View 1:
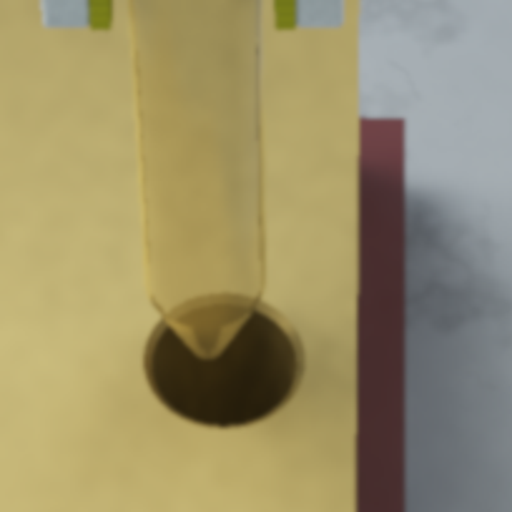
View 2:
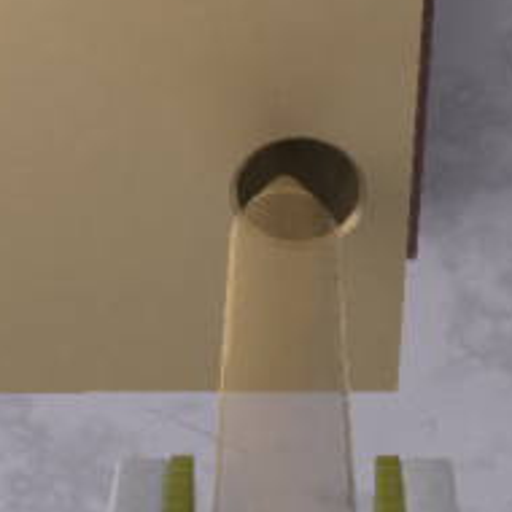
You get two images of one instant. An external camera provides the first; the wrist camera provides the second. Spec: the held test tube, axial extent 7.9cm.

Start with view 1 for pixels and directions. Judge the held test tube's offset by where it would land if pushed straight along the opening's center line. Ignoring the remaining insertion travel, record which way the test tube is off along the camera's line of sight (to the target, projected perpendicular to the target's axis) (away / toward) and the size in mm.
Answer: Away, 1.5 mm
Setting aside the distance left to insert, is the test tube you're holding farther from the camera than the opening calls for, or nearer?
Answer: Farther
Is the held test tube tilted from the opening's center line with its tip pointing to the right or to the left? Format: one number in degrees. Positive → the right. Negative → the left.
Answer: 1.2
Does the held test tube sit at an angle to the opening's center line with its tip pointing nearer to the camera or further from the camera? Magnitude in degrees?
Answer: Nearer, 4.3 degrees
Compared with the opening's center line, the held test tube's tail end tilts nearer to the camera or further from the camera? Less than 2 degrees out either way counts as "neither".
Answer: Further
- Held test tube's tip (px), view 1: (207, 347)
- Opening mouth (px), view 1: (224, 359)
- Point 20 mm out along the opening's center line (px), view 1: (224, 257)
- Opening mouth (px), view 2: (298, 194)
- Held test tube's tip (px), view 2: (284, 186)
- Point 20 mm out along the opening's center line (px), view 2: (303, 298)
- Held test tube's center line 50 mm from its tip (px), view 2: (284, 471)
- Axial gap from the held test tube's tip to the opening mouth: 0.3 mm
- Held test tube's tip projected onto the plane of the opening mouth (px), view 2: (284, 185)
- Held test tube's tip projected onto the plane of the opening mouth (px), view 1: (207, 348)
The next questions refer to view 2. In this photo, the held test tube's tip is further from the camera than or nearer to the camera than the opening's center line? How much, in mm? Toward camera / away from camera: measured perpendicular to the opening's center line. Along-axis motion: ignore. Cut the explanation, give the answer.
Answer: Nearer, 1.6 mm
